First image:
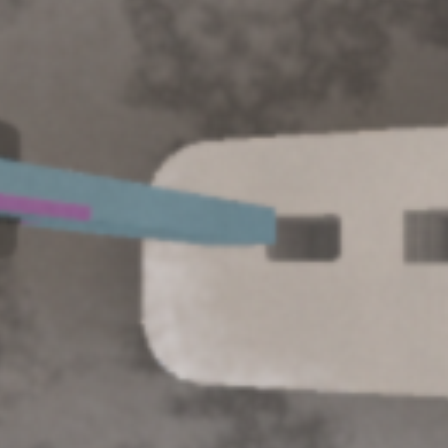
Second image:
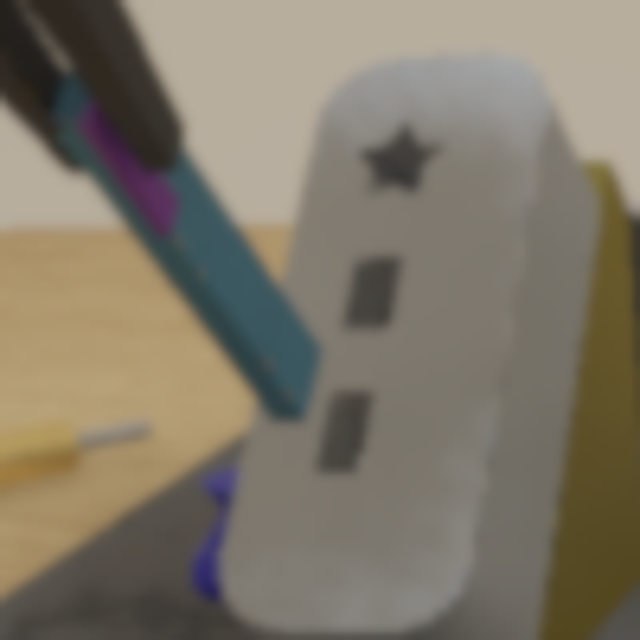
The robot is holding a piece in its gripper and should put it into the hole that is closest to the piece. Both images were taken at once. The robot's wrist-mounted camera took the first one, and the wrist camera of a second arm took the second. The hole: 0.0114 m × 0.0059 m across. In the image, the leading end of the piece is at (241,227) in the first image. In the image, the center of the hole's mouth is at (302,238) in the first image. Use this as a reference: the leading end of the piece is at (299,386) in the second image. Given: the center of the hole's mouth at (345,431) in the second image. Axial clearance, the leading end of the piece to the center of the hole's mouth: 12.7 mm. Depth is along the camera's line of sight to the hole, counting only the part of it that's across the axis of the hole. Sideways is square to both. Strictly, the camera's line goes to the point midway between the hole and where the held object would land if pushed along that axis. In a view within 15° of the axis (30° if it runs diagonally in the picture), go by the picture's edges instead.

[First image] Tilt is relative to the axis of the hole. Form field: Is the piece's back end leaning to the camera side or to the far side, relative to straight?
The back end leans 4° to the camera side.
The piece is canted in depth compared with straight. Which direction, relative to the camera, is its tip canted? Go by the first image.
Away from the camera
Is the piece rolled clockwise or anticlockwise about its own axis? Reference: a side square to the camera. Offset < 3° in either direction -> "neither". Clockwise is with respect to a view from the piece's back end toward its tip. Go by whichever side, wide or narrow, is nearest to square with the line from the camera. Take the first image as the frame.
anticlockwise
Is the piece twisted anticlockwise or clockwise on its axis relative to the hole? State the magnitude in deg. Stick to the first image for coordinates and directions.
0°
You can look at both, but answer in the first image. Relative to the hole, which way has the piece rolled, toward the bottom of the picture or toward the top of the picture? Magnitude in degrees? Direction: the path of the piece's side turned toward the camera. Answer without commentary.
0°
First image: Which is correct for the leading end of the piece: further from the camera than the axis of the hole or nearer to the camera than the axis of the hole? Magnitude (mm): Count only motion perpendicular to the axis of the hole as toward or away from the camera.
further, 0.7 mm
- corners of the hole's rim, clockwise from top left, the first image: (265,216), (341,214), (341,261), (264,261)
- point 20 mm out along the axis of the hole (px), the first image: (209,228)
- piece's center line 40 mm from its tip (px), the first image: (23,195)
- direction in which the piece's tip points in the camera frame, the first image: [0.44, 0.02, 0.90]
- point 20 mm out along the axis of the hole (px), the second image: (279,351)
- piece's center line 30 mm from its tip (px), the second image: (188,231)
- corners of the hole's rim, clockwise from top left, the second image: (331,390), (375,389), (359,473), (314,473)
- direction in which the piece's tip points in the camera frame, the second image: [0.29, 0.48, 0.83]
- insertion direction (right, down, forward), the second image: [0.30, 0.42, 0.86]
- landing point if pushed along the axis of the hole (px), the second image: (339,436)
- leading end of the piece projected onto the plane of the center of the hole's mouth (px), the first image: (298,233)
